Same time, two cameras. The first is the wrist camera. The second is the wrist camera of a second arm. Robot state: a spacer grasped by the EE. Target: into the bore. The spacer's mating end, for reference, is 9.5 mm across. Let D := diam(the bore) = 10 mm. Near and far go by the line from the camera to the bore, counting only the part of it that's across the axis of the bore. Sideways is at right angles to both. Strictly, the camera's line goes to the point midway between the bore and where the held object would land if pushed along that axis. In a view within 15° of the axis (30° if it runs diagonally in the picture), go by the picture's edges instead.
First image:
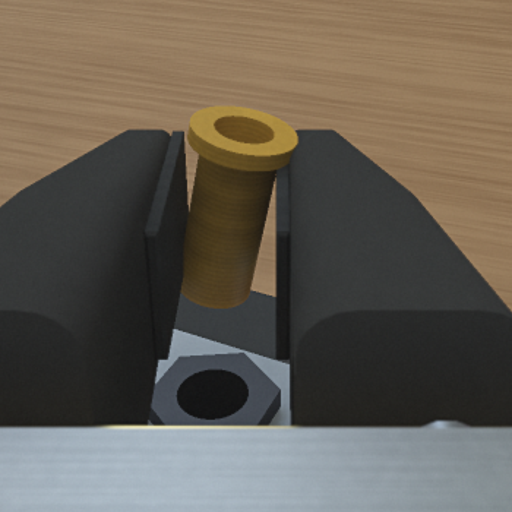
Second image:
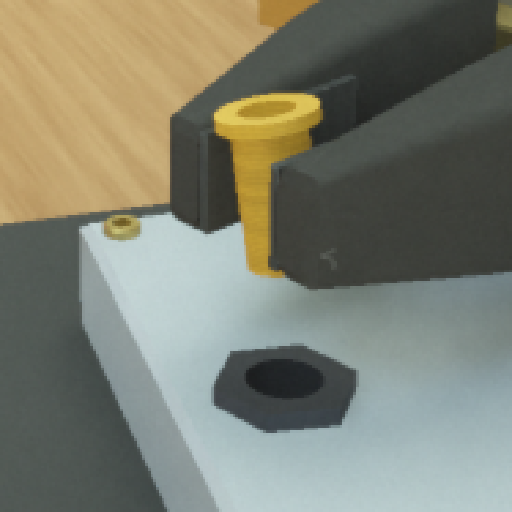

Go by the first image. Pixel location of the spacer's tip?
[213, 285]

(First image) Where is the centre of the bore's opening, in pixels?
[212, 393]

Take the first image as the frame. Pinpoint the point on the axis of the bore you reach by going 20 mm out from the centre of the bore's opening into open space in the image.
[206, 274]

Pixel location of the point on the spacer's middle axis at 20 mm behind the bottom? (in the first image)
[240, 148]

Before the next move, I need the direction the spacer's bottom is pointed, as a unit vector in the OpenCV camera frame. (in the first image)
[-0.19, 0.87, 0.45]

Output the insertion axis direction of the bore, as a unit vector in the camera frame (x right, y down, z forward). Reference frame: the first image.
[0.00, 0.88, 0.47]

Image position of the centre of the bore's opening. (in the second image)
[284, 378]

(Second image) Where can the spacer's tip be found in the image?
[285, 263]

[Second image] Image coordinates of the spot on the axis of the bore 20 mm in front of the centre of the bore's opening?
[289, 257]

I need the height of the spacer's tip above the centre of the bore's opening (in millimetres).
18.5 mm

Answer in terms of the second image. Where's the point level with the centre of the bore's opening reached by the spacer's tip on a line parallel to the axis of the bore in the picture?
[281, 375]

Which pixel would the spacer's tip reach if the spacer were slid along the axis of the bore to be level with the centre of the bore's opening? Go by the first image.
[218, 394]

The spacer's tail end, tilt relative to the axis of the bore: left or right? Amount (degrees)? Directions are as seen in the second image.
Left, 8 degrees

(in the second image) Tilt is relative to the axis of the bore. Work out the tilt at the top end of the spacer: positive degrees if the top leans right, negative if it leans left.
-8°

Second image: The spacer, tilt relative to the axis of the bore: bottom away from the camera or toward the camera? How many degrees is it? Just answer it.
Toward, 8 degrees

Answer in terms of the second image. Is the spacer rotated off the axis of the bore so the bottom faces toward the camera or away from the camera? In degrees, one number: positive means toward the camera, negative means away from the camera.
8

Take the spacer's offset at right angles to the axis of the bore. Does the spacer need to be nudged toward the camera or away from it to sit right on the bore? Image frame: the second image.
Toward it

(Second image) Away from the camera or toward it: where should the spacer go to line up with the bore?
Toward it
